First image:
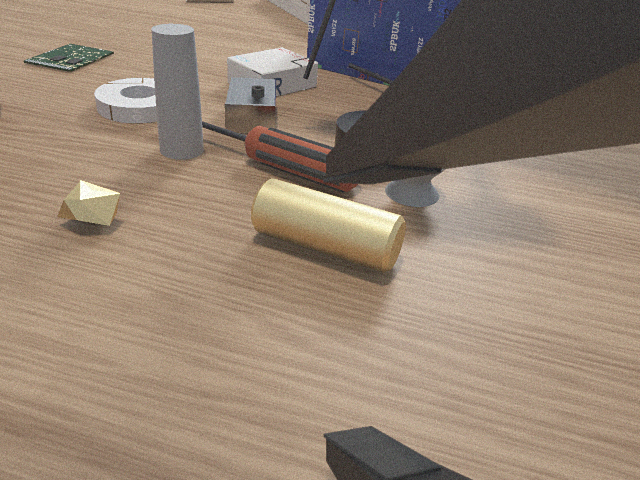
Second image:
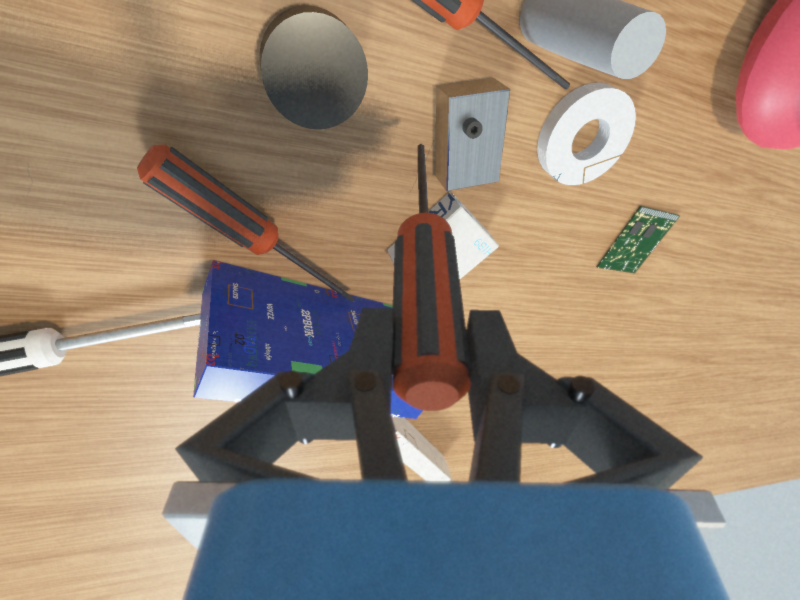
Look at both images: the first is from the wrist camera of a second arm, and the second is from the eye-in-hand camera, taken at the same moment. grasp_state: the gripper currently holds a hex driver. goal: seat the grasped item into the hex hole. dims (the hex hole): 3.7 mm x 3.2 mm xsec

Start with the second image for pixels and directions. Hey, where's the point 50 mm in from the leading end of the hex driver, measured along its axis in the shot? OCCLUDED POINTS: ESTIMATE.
[423, 210]

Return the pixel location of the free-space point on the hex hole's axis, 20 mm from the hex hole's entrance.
[492, 147]

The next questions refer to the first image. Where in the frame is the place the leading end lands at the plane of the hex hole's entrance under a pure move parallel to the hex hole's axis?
[304, 89]

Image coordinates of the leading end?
[305, 78]

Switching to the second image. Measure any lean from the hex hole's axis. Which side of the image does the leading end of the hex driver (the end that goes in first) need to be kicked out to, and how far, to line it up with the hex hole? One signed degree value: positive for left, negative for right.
16.1°

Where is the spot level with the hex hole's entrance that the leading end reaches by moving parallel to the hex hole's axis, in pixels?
[416, 141]

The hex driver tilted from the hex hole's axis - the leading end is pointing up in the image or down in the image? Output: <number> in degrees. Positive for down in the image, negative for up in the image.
-2.3

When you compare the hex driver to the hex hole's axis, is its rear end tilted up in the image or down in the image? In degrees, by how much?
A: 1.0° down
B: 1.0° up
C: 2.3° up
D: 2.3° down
D

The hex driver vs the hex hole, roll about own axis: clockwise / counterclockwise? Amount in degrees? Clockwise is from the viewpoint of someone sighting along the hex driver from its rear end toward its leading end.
Can't tell exactly from this view: probably between 22.0° clockwise and 12.0° counterclockwise. A closer look or another angle would help.

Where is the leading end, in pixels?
[420, 147]

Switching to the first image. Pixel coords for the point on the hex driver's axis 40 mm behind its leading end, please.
[329, 10]

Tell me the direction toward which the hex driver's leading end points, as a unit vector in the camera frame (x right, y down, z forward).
[-0.34, 0.80, 0.49]

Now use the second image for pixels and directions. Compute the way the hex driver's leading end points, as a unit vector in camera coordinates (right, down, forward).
[0.01, -0.71, 0.70]

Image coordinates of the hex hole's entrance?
[474, 130]

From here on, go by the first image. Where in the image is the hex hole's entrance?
[257, 87]

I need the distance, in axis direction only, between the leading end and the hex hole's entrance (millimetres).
6.6 mm

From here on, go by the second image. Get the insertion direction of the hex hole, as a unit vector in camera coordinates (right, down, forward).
[-0.27, -0.66, 0.70]

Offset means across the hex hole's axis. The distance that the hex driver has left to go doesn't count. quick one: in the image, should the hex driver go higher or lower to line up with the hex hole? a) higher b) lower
a

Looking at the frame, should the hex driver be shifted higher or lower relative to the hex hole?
Higher

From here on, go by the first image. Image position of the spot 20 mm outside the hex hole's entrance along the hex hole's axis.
[258, 53]

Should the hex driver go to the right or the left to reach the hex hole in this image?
The left

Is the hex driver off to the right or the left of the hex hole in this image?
The right
